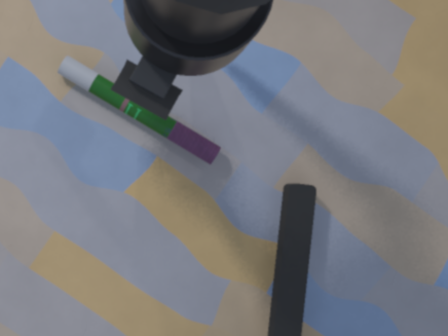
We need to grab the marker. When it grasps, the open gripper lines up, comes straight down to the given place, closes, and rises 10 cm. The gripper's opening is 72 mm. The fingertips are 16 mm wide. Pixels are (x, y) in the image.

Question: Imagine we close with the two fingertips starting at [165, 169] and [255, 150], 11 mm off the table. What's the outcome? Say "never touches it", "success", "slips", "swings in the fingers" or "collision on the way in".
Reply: slips
